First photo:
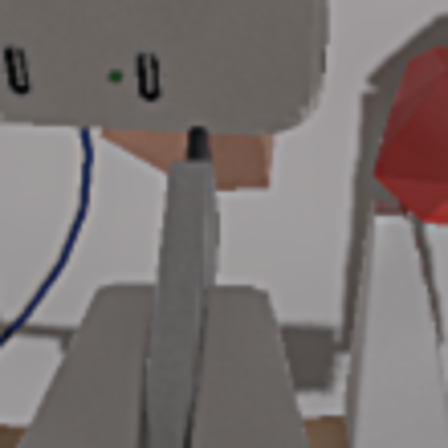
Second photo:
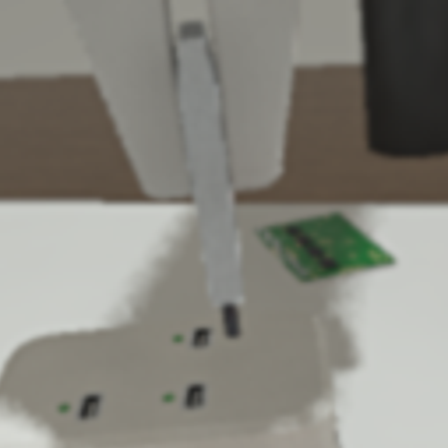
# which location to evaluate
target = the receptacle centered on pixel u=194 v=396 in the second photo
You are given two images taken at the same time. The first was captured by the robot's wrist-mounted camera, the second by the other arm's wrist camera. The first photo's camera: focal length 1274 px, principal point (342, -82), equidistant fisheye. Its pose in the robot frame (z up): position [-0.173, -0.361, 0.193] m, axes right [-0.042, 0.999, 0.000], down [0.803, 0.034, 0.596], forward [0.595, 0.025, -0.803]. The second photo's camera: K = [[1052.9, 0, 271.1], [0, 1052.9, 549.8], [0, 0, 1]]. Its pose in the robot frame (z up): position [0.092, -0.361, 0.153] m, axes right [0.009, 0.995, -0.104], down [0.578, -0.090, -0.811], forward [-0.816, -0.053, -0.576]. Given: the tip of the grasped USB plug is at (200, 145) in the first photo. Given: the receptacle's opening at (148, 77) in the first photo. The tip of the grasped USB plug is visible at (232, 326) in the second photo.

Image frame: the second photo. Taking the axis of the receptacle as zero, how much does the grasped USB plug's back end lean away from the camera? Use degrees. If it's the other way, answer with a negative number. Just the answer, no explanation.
-5
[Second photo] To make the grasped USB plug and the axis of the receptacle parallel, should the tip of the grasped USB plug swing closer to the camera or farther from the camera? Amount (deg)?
closer, 5 degrees
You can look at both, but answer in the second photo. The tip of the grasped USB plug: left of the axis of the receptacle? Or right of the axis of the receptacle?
right
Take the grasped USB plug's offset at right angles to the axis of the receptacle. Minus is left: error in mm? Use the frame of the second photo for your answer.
7.5 mm
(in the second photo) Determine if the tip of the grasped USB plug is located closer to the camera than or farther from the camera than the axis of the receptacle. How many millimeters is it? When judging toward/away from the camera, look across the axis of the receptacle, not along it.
closer, 1.0 mm
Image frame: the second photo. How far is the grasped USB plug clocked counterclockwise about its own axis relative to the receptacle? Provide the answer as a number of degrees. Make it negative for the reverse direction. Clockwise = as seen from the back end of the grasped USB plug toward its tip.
+2
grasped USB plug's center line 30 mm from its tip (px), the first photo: (179, 364)
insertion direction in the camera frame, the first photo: [0.00, -0.60, 0.80]
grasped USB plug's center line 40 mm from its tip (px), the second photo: (193, 50)
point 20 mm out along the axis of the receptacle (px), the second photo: (175, 277)
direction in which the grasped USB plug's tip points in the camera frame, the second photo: [0.10, 0.76, 0.64]
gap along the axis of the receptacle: 11.3 mm
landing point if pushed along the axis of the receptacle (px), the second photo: (241, 392)
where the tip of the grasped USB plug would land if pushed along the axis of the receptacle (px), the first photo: (207, 80)
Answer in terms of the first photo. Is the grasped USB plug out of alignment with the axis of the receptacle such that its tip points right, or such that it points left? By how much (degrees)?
left, 1 degree
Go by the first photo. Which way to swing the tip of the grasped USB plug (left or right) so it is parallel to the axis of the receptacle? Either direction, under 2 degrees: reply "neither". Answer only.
neither
